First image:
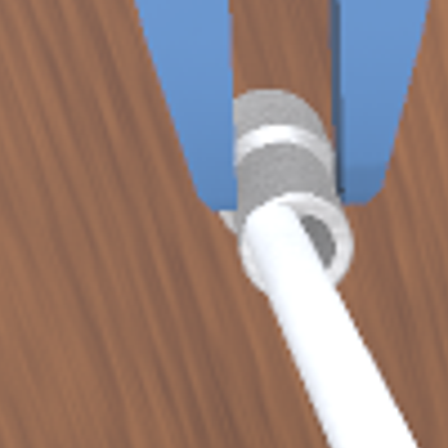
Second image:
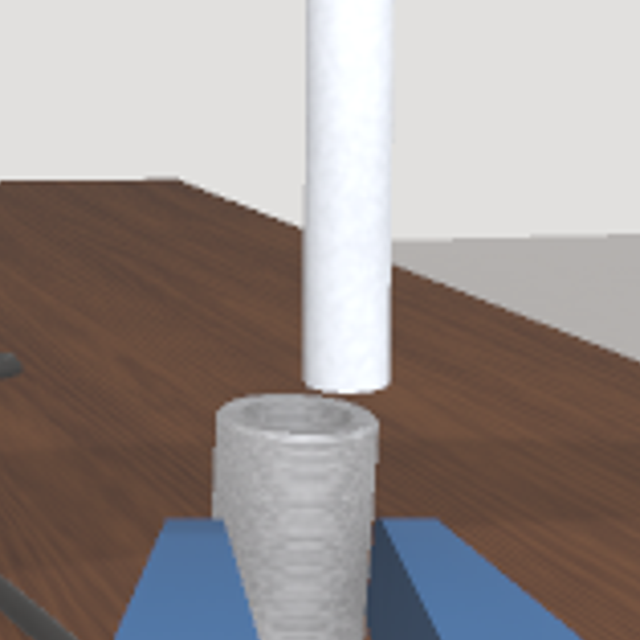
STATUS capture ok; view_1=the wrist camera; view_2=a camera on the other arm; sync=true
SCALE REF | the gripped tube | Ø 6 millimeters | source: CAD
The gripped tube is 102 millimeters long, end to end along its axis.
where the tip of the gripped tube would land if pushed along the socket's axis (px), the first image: (269,221)
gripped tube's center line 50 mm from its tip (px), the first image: (360,420)
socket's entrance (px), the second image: (297,413)
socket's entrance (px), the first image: (297,249)
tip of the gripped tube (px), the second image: (346,381)
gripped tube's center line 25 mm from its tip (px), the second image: (349,25)
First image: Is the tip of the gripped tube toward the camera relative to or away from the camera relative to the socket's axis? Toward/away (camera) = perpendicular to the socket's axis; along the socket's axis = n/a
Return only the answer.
toward
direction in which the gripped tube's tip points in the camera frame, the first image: [-0.13, -0.38, 0.92]
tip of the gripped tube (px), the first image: (272,231)
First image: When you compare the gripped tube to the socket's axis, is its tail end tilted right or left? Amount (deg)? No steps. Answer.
right, 3°
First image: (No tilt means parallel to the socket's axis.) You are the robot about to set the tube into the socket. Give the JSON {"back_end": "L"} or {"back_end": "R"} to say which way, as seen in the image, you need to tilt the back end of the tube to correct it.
{"back_end": "L"}
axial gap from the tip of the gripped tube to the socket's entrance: 3.3 mm
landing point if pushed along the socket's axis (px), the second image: (343,426)
